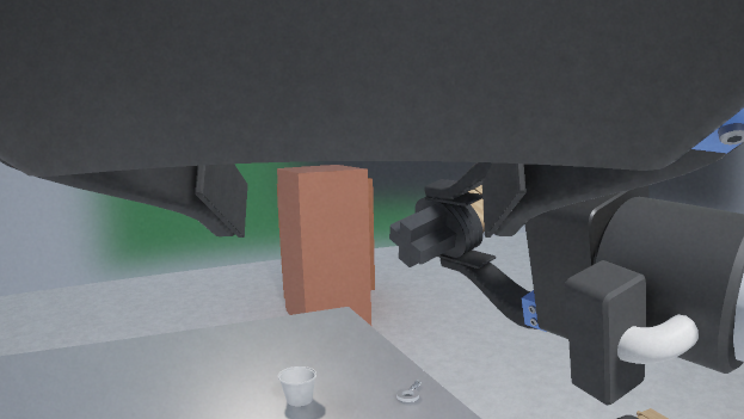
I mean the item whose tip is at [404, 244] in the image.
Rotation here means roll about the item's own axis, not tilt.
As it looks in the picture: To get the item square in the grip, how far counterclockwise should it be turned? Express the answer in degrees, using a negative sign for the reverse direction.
+25
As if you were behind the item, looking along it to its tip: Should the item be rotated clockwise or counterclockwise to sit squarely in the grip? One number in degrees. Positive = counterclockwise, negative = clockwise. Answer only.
-25
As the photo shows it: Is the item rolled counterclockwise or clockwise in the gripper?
Clockwise
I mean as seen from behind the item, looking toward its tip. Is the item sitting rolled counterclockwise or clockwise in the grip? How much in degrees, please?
25° counterclockwise
